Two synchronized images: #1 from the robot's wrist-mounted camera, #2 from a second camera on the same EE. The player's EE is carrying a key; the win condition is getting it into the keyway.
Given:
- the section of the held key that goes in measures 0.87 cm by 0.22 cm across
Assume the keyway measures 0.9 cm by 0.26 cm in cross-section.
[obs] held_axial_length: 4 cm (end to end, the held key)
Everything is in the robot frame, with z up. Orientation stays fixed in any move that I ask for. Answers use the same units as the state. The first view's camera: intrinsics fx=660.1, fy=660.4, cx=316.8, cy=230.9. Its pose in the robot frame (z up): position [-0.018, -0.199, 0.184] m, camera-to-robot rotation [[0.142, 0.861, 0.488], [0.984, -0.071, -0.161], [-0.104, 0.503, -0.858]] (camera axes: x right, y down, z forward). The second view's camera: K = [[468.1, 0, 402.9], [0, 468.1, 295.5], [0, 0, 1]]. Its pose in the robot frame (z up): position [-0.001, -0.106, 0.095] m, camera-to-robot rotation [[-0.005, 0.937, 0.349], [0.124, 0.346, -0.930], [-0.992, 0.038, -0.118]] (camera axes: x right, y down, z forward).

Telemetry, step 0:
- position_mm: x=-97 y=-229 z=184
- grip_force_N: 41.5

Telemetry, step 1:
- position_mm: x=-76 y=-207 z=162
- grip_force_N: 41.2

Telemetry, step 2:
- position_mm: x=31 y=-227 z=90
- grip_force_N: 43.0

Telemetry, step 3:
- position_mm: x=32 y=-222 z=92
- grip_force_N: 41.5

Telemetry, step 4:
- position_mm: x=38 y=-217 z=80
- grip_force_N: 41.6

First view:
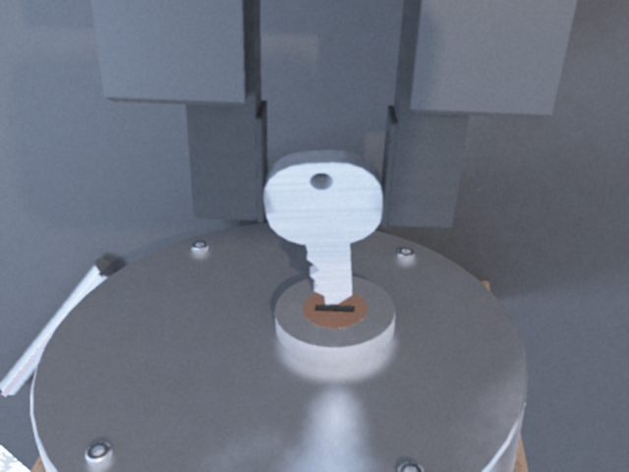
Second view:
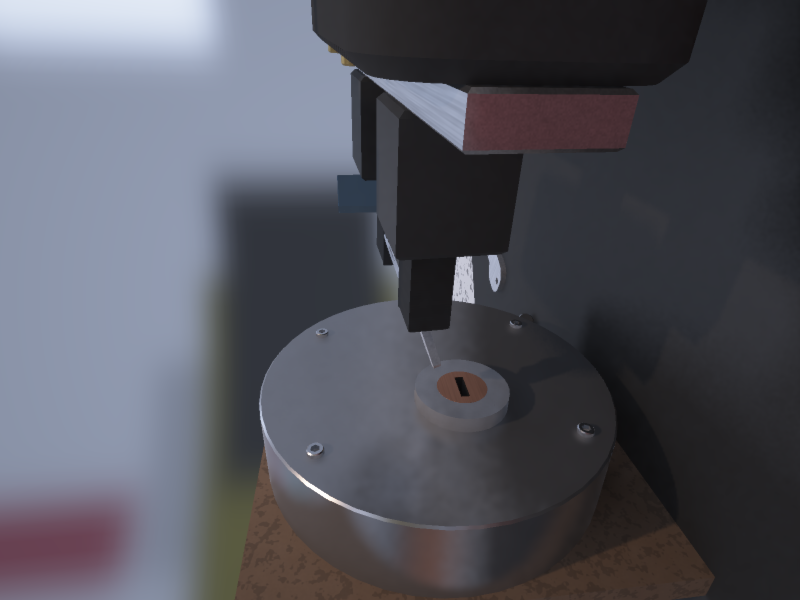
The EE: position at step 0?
x=-97 y=-229 z=184
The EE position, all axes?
x=38 y=-217 z=80
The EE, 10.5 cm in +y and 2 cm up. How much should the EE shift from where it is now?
x=0 y=105 z=20
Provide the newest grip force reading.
41.6 N
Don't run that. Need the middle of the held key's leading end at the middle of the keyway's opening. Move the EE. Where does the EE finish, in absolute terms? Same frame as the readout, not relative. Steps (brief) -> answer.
Now at x=38 y=-217 z=80
Move by x=8 y=-1 z=-8
x: 38 + 8 = 46
y: -217 - 1 = -218
z: 80 - 8 = 72
Answer: x=46 y=-218 z=72
